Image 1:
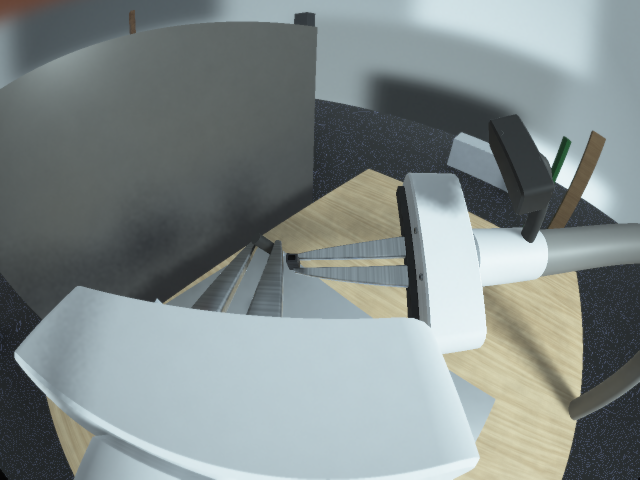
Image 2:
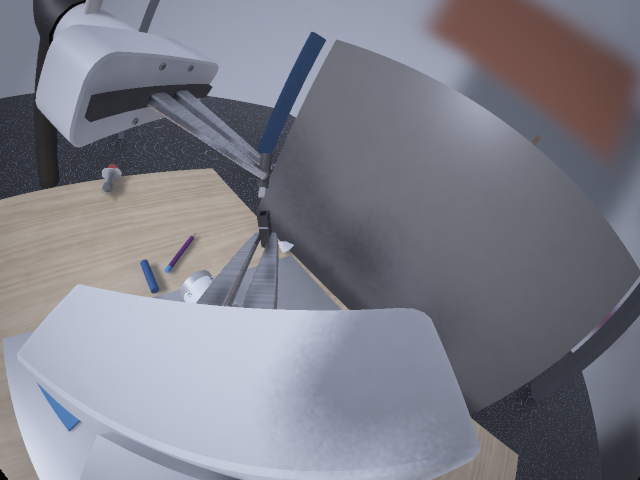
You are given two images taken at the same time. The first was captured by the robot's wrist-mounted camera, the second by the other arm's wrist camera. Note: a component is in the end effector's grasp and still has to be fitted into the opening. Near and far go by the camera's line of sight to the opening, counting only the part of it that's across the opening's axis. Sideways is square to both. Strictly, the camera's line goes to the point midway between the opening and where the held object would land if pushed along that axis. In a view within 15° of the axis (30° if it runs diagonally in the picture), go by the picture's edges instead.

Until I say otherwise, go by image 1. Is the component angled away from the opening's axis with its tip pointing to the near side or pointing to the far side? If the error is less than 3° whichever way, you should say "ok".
near side
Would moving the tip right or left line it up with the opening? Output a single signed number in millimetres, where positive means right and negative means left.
5.4
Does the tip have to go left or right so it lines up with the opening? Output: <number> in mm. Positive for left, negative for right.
-5.4
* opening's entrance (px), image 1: [291, 257]
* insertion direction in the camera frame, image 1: [0.00, 0.40, 0.92]
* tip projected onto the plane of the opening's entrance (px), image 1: [284, 259]
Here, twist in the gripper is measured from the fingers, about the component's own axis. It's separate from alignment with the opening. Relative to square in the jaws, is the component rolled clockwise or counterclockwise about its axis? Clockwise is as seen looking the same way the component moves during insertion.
counterclockwise
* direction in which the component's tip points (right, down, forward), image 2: [-0.10, 0.99, 0.04]
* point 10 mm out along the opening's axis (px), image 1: [289, 252]
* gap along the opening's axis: 8.3 mm
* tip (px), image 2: [261, 197]
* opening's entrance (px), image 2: [263, 213]
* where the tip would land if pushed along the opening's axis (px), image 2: [262, 209]
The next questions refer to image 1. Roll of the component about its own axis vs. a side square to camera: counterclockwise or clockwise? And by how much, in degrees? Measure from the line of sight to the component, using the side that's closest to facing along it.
Hard to tell from this view: probably between 35° clockwise and 1° counterclockwise. A closer look or another angle would help.
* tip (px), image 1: [282, 255]
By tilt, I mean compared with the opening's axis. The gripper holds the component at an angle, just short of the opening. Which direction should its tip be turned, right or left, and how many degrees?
Left, 23 degrees
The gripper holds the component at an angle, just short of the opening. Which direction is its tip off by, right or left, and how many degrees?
Right, 23 degrees
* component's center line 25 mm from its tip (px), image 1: [257, 239]
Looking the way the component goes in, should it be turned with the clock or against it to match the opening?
With it
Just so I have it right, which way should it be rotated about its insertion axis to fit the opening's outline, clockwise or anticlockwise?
Clockwise
